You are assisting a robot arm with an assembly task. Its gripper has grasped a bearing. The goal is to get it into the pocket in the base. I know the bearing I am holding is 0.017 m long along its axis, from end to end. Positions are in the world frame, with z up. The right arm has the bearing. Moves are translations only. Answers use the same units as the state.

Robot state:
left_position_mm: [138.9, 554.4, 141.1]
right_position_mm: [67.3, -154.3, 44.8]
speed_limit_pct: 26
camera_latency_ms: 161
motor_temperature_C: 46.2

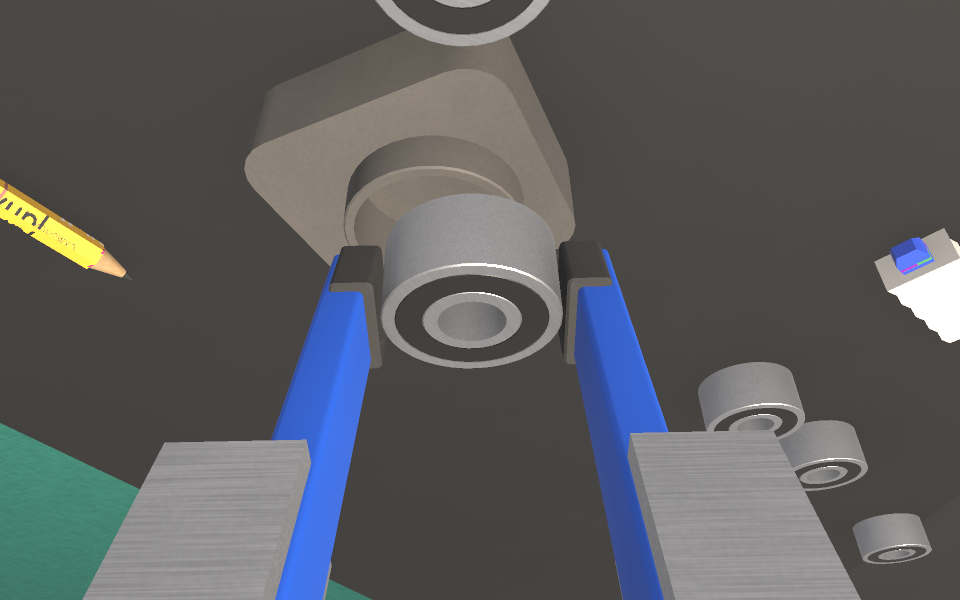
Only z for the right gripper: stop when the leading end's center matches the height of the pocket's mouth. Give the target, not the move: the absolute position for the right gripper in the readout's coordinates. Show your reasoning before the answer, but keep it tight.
Now at [67.3, -154.3, 44.8]
Move by [0.0, 0.0, -10.2]
x: 67.3 + 0.0 = 67.3
y: -154.3 + 0.0 = -154.3
z: 44.8 - 10.2 = 34.6
Answer: [67.3, -154.3, 34.6]

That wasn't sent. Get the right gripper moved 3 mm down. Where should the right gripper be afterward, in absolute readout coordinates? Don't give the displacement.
[67.3, -154.3, 41.8]
